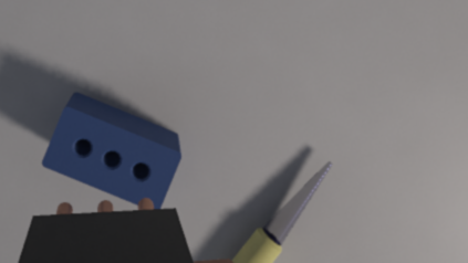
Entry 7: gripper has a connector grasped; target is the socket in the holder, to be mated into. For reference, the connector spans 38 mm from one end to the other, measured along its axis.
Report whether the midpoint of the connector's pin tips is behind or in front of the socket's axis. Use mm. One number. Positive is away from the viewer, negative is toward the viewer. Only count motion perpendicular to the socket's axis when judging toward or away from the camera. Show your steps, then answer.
Tip at [105, 208], socket at [111, 159]
Gap along the axis ≈ 31.2 mm
Pushed straight in, it lands at [115, 154]
Its miss has a component of 6.1 px toward the viewer
Scale that way ≈ 3.91 px/mm
Offset = 6.1 / 3.91 = 1.6 mm
Answer: -1.6
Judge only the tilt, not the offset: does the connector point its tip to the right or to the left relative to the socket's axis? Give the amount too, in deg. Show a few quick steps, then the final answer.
Tip at [105, 208]
20 mm back along its center line: [105, 256]
If it were straight, that would be at [94, 261]
The difference has a component of 9.3 px to the right
At about 6.13 px/mm, that's 9.3 / 6.13 = 1.5 mm
Its rear end leans asin(1.5 / 20) = 4° that way, so its tip points to the left
Answer: left, 4 deg
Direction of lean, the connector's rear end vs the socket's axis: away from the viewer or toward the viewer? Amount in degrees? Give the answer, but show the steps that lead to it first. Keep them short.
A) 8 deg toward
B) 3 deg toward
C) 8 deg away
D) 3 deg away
If it were straight, the connector would be seen about 24° from end-on
It's seen about 21° from end-on
Its rear end leans 24 - 21 = 3° toward the viewer, so its tip points away from the viewer
Answer: B
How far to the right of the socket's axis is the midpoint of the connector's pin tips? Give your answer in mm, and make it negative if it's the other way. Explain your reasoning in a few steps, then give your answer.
Tip at [105, 208], socket at [111, 159]
Gap along the axis ≈ 31.2 mm
Pushed straight in, it lands at [115, 154]
Its miss has a component of 3.1 px to the right
Scale that way ≈ 3.92 px/mm
Offset = 3.1 / 3.92 = 0.8 mm
Answer: +0.8
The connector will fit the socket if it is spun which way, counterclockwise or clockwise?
clockwise
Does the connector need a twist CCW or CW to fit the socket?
It needs a 23° twist CW.
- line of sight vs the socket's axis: 20 deg
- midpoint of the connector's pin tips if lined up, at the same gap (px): [100, 214]
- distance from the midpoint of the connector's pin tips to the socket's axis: 1.7 mm
